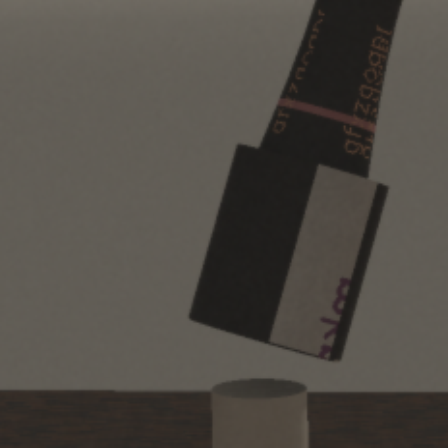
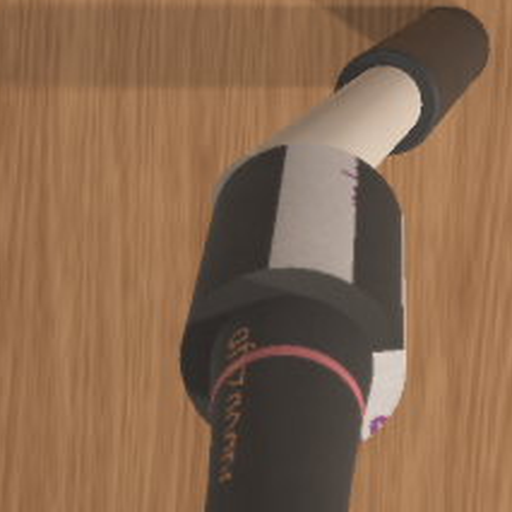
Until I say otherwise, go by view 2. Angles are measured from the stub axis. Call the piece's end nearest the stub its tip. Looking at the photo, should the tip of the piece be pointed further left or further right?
It should be pointed further right.
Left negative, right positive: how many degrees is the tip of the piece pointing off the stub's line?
-10°
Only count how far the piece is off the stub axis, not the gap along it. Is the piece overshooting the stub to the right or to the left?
right
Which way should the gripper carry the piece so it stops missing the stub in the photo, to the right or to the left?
It should carry it to the left.
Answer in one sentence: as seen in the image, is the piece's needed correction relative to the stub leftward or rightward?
Its needed correction is leftward.
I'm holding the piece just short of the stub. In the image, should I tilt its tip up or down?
Down
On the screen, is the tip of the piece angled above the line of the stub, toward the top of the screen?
Yes
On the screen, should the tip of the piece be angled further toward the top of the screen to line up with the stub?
No
